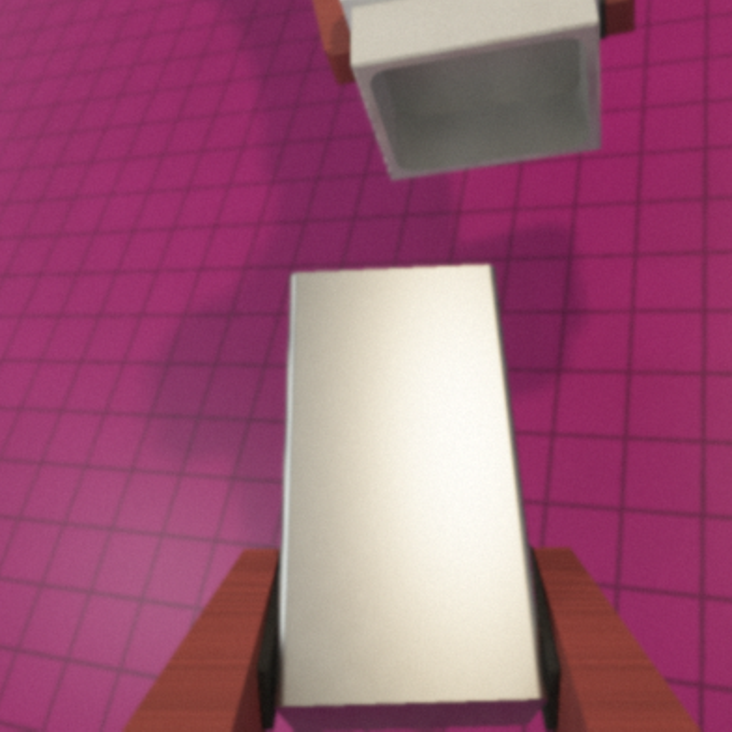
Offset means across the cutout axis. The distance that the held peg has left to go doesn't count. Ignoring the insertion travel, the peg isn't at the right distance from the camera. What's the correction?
Bring it closer to the camera.
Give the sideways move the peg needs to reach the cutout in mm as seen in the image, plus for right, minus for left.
+14.4 mm
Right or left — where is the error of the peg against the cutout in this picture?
Left
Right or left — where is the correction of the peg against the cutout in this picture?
Right
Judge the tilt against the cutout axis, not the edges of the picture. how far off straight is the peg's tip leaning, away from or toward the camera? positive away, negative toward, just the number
+2°
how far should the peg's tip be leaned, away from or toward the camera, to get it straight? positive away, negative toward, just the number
-2°
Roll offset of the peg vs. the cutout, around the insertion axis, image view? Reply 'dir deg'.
cw 11
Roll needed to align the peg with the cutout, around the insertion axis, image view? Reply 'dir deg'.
ccw 11
